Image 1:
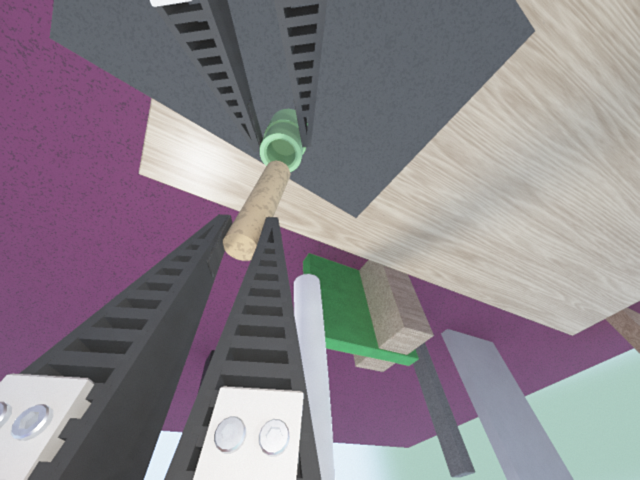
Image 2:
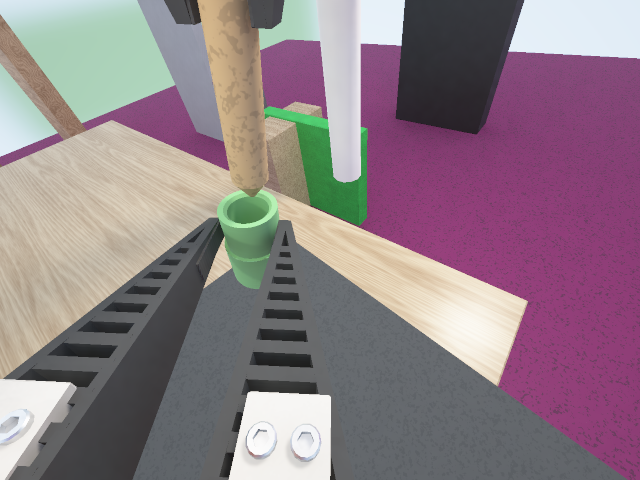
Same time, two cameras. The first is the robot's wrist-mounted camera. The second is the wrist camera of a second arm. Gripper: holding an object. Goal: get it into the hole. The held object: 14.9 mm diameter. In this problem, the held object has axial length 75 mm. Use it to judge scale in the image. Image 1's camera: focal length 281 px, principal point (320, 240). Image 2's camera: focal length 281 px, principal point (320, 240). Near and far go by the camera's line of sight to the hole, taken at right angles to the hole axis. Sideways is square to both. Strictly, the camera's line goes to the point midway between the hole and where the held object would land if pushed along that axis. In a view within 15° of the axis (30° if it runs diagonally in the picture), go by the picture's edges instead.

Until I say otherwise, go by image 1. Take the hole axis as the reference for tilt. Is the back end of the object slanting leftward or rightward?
It slants leftward.
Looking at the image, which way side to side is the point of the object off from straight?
Right
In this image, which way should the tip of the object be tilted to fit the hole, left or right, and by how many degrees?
Left, 4 degrees
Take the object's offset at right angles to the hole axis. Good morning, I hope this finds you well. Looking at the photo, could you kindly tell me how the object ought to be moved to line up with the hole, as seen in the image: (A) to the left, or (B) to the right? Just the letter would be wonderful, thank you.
A
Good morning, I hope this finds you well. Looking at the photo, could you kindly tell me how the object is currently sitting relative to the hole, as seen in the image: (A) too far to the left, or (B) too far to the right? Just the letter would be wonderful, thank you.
B
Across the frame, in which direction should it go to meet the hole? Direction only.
left
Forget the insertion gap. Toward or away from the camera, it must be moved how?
Toward the camera
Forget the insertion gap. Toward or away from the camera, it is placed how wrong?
Too far away from the camera
